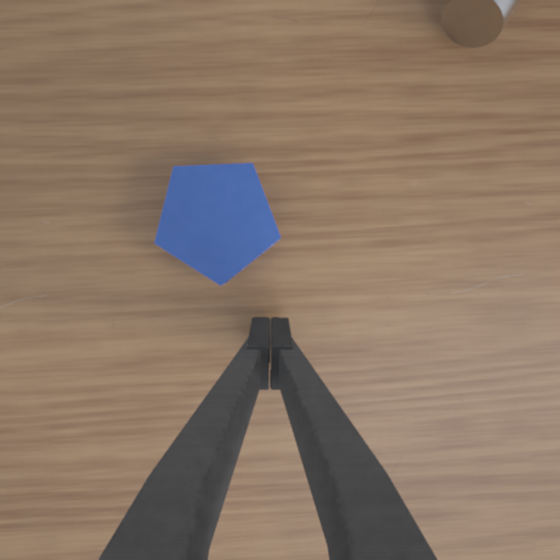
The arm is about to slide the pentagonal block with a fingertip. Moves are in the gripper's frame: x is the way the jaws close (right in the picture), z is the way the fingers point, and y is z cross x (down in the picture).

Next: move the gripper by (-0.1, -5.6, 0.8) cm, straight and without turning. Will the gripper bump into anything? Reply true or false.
true

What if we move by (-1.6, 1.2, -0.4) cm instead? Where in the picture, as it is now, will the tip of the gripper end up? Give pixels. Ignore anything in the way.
(230, 368)
